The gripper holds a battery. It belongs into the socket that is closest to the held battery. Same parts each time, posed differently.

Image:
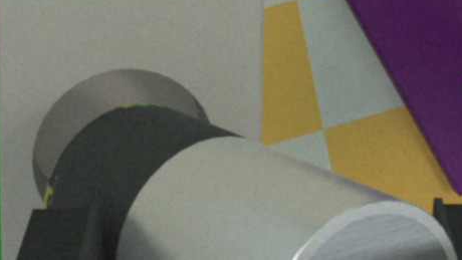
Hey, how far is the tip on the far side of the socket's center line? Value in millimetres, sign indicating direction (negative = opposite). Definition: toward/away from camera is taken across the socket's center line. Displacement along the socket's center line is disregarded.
3

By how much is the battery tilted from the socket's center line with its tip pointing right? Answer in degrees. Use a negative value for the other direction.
-21
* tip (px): [133, 196]
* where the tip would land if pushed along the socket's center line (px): [124, 171]

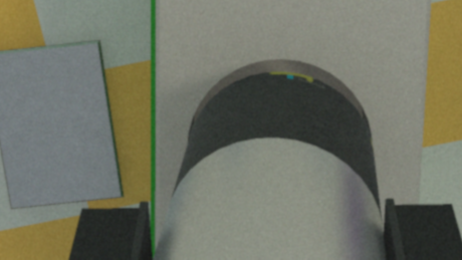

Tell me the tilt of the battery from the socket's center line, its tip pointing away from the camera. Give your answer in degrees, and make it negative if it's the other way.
-5

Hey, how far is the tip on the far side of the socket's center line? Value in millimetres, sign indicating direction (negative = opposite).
0

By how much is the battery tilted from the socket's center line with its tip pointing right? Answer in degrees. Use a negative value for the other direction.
4
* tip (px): [280, 157]
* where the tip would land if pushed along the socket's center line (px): [279, 148]

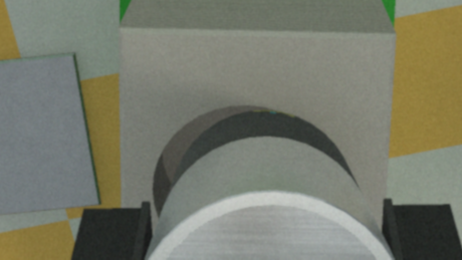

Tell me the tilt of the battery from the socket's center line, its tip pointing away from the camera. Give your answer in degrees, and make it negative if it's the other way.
14

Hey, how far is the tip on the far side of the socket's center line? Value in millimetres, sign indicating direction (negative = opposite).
0

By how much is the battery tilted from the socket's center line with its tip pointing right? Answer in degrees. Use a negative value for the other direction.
-1
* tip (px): [263, 201]
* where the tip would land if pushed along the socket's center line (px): [263, 191]

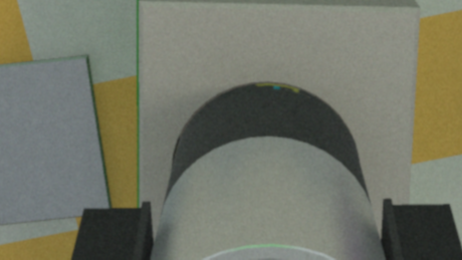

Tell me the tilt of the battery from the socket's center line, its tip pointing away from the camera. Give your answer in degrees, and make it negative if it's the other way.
0

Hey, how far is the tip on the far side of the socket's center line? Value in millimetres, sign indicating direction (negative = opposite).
0

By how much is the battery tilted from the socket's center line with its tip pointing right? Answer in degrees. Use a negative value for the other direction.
0
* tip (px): [266, 171]
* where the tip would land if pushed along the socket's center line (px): [266, 171]

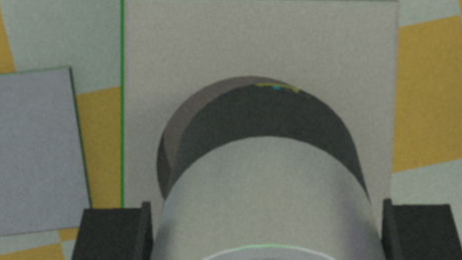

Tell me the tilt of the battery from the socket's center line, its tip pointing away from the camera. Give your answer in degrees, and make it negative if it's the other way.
-2

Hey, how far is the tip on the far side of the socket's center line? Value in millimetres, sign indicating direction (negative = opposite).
0

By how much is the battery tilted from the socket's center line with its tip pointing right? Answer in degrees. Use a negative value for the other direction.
1
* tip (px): [266, 171]
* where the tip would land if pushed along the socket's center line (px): [266, 166]

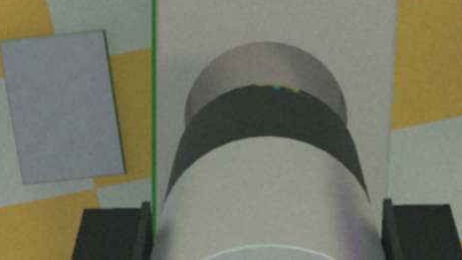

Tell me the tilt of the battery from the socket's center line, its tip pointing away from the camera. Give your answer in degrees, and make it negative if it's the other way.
0

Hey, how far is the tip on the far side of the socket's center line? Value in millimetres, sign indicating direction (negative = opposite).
0

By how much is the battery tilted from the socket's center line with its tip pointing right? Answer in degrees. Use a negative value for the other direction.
0
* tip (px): [266, 171]
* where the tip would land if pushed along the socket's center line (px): [265, 120]

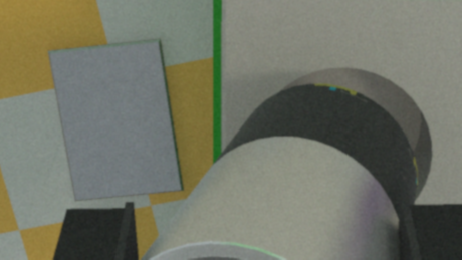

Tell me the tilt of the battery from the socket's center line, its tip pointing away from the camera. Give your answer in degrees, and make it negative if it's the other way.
2

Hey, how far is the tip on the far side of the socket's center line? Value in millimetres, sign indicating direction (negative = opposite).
-1

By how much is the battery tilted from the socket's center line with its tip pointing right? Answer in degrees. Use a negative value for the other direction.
11
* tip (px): [323, 172]
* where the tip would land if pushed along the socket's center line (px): [322, 150]

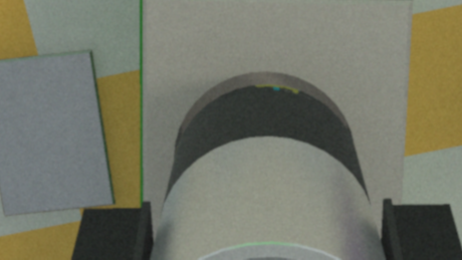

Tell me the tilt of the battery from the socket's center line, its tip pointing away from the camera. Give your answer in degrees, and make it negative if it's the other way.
0

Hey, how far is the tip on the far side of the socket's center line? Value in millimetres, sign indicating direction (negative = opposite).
0

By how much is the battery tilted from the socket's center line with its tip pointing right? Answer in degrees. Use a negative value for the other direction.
0
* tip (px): [266, 172]
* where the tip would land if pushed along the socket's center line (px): [265, 157]
